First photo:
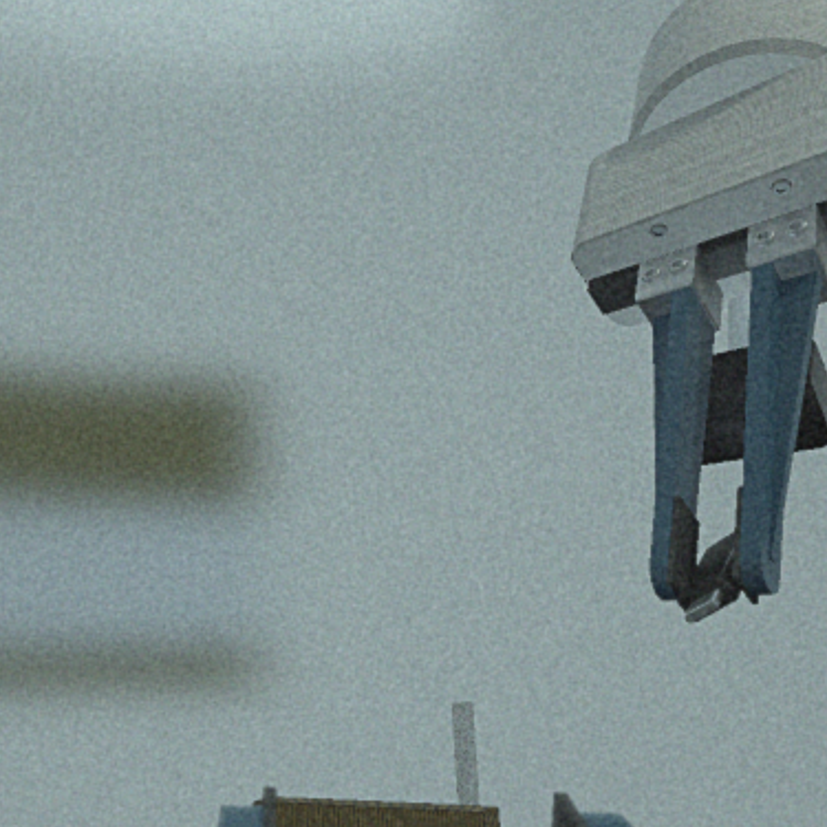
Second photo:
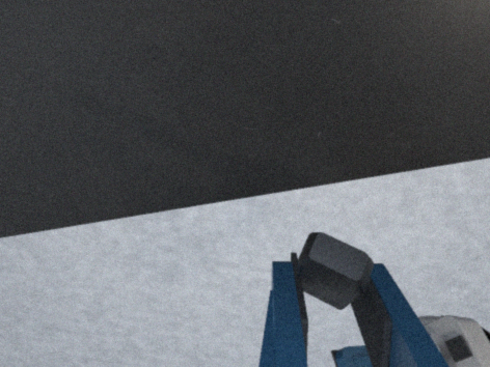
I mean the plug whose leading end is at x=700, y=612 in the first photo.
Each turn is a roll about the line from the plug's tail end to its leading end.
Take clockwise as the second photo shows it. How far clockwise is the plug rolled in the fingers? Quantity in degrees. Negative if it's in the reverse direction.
26

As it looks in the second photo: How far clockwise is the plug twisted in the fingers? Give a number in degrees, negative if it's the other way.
26

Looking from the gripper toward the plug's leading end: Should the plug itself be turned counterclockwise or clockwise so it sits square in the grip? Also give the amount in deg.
Counterclockwise, 26°

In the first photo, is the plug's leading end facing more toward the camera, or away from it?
Toward
